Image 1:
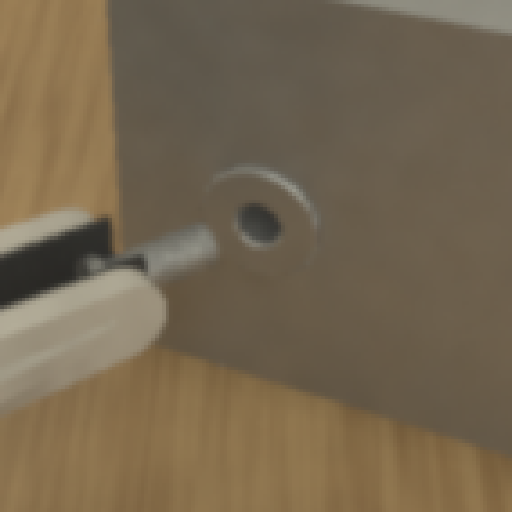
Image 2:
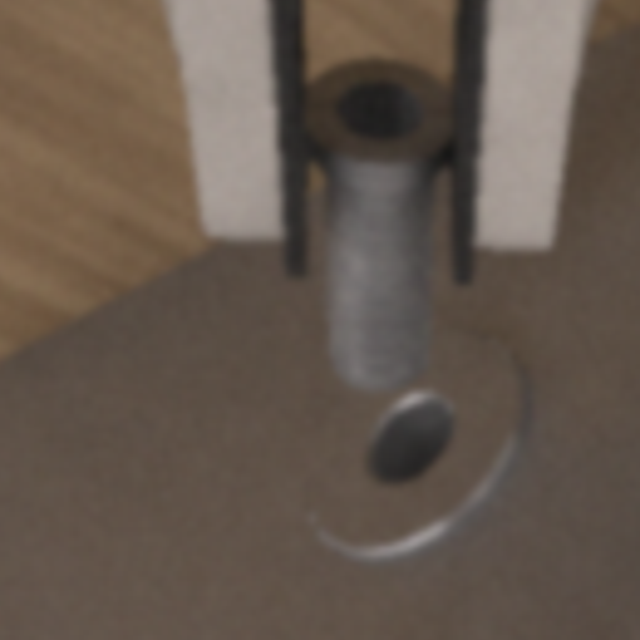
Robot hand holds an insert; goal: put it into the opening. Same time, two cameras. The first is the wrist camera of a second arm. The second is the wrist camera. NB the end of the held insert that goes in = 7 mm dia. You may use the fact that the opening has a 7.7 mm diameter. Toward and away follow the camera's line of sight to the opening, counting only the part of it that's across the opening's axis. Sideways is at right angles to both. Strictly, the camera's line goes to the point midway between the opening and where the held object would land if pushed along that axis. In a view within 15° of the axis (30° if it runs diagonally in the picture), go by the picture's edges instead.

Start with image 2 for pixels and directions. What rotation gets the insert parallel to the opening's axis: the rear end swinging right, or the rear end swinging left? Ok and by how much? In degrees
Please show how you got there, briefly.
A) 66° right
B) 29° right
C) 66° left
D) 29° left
Leading end at x=379, y=354
10 mm back along its center line: x=379, y=240
If it were straight, that would be at x=293, y=259
The difference has a component of 75.9 px right
At about 15.51 px/mm, that's 75.9 / 15.51 = 4.9 mm
Its rear end leans asin(4.9 / 10) = 29° that way, so its leading end points left
So: D
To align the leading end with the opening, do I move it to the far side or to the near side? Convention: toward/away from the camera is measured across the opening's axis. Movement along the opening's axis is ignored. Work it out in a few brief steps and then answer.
Image 2: leading end at x=379, y=354, opening at x=409, y=438
Image 1: leading end at x=206, y=244, opening at x=258, y=225
Let g be the gap along the axis, d the offset away from image 2's camera, and s the offset to the right in image 2
s ≈ 2.6 mm
In image 2 it looks 5.5 mm out along the axis: 0.78 g + 0.62 d - 0.01 s = 5.5
In image 1 it looks -4.9 mm across the axis (right is positive): 0.82 d - 0.57 s = -4.9
Solving: g = 10.4 mm, d = -4.2 mm
So: Far side
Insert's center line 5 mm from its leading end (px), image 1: x=177, y=255
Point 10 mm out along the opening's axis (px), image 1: x=233, y=262
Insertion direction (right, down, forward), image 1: [0.42, -0.63, 0.65]
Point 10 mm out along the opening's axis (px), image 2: x=332, y=357
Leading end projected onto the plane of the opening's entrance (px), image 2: x=457, y=441
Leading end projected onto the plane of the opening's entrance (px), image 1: x=232, y=207
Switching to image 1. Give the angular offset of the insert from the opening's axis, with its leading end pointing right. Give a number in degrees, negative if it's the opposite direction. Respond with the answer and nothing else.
30
